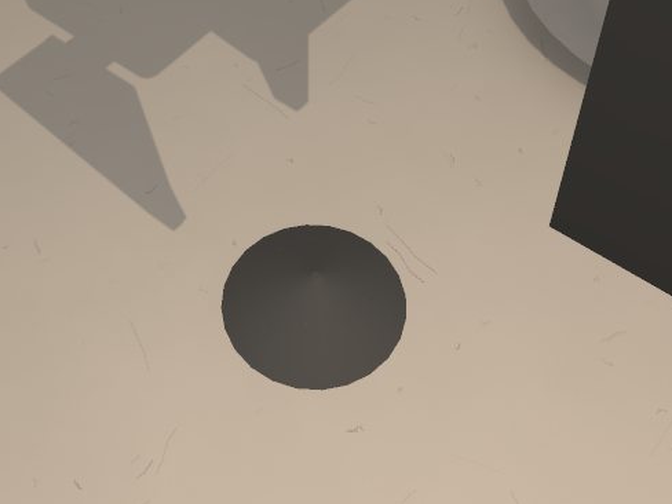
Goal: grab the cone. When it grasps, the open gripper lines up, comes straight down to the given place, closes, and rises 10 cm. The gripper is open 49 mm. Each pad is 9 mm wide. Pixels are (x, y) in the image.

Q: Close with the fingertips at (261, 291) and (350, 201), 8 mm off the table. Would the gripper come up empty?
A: Yes
